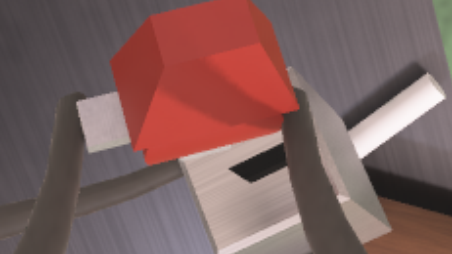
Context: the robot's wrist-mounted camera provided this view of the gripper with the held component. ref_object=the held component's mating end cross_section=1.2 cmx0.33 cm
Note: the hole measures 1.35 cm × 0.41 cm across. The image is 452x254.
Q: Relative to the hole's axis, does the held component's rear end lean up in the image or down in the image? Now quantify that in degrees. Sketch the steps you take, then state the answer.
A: Tip at (202, 145)
30 mm back along its center line: (204, 64)
If it were straight, that would be at (125, 99)
The difference has a component of 31.8 px up in the image
At about 7.77 px/mm, that's 31.8 / 7.77 = 4.1 mm
Its rear end leans asin(4.1 / 30) = 8° that way, so its tip points down in the image
Answer: up, 8°
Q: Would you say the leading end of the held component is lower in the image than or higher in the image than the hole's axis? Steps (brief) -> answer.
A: Tip at (202, 145), hole at (267, 162)
Gap along the axis ≈ 23.7 mm
Pushed straight in, it lands at (247, 172)
Its miss has a component of 8.9 px down in the image
Scale that way ≈ 5.82 px/mm
Offset = 8.9 / 5.82 = 1.5 mm
Answer: lower
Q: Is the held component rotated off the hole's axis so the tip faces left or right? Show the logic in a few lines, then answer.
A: Tip at (202, 145)
30 mm back along its center line: (204, 64)
If it were straight, that would be at (125, 99)
The difference has a component of 73.4 px right
At about 7.57 px/mm, that's 73.4 / 7.57 = 9.7 mm
Its rear end leans asin(9.7 / 30) = 19° that way, so its tip points left
Answer: left
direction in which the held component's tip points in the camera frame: [-0.02, 0.40, 0.92]
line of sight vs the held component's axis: 20°
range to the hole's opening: 18.3 cm
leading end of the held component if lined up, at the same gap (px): (224, 134)
